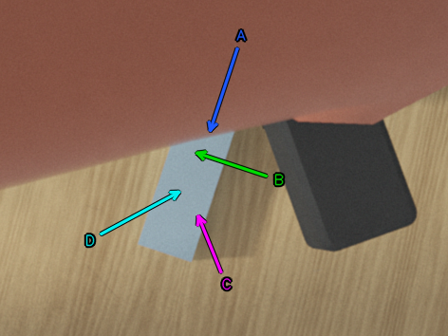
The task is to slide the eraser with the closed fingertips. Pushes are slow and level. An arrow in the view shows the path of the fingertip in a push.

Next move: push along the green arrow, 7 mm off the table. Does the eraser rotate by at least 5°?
Yes.
